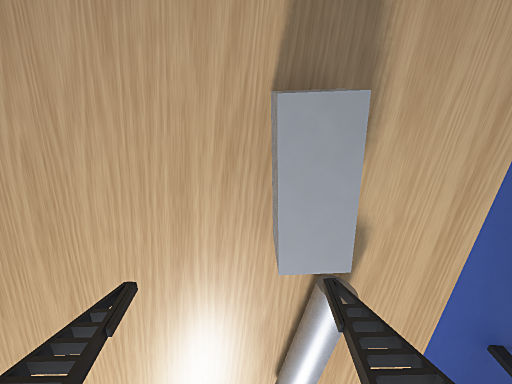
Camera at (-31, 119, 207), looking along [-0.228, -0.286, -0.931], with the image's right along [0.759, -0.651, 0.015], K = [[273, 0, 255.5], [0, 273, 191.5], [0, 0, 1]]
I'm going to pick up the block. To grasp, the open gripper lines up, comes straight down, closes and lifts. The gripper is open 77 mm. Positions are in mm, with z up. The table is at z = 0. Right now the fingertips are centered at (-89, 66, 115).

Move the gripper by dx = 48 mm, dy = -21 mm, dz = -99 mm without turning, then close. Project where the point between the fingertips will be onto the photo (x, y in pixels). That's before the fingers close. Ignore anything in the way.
(307, 175)

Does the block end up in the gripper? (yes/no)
yes
